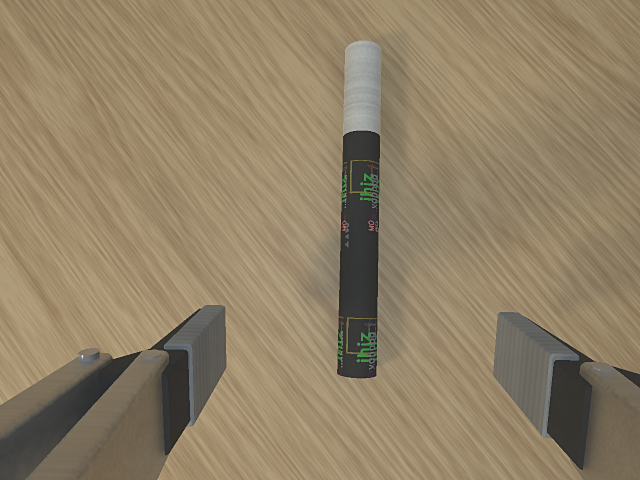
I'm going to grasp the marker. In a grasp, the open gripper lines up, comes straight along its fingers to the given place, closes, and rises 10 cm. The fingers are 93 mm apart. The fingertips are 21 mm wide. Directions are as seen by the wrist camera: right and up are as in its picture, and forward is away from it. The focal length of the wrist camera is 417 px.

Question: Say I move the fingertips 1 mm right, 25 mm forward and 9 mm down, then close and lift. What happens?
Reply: It's held firmly, and lifts cleanly.

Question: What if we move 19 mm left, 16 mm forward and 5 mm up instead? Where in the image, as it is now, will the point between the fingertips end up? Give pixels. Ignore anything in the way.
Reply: [306, 318]
